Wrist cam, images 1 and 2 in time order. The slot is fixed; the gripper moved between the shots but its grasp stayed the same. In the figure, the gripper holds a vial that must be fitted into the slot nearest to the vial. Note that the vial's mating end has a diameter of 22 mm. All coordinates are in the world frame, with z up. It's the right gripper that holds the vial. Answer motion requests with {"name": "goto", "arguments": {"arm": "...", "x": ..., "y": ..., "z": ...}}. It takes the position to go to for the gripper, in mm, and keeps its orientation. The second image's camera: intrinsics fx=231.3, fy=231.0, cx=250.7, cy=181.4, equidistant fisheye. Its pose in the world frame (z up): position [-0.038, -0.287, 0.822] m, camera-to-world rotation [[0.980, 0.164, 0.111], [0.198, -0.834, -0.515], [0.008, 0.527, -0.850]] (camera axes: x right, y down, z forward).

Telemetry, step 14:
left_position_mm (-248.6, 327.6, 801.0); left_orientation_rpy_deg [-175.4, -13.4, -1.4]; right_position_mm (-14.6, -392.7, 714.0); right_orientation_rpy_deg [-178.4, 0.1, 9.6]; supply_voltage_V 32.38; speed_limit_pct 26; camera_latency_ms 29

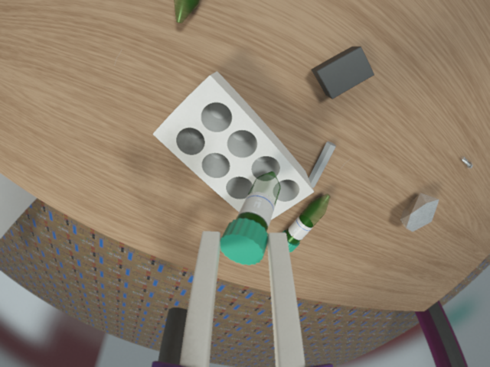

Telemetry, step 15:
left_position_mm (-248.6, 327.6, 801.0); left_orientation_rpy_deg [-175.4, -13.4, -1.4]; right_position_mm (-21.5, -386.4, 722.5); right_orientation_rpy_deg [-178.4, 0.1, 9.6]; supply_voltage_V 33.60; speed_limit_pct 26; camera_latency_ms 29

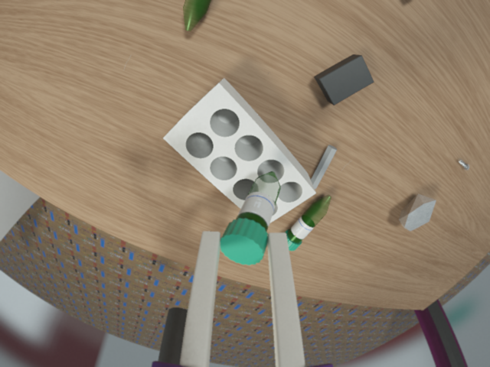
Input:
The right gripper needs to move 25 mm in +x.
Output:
{"name": "goto", "arguments": {"arm": "right", "x": 3.5, "y": -386.4, "z": 722.5}}

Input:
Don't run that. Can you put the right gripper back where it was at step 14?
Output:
{"name": "goto", "arguments": {"arm": "right", "x": -14.6, "y": -392.7, "z": 714.0}}

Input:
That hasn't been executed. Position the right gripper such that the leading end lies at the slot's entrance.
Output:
{"name": "goto", "arguments": {"arm": "right", "x": -20.8, "y": -390.3, "z": 711.3}}
